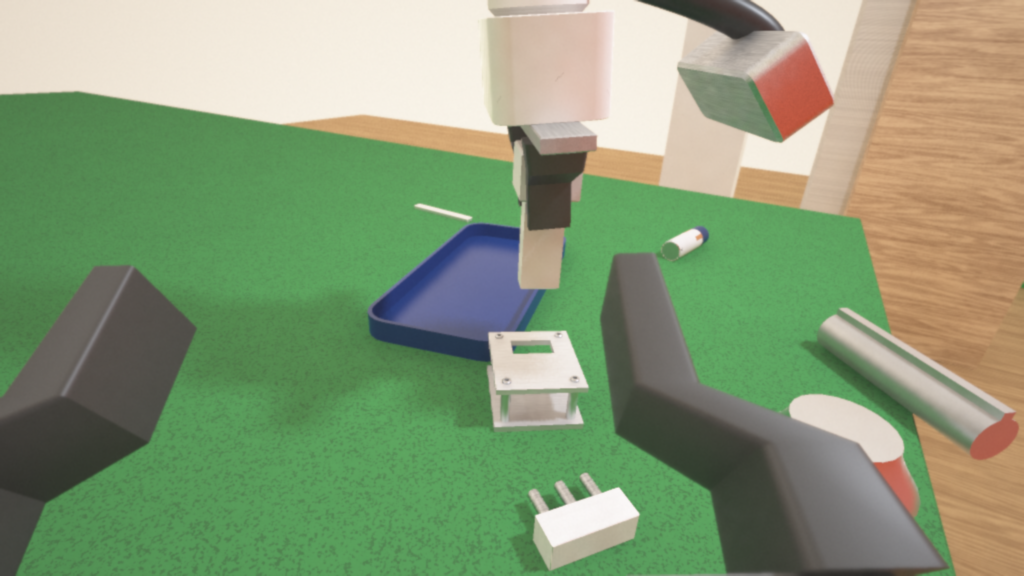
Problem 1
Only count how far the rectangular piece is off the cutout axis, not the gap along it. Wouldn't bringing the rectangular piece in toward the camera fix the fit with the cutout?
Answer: Yes
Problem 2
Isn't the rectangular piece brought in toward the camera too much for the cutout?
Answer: No
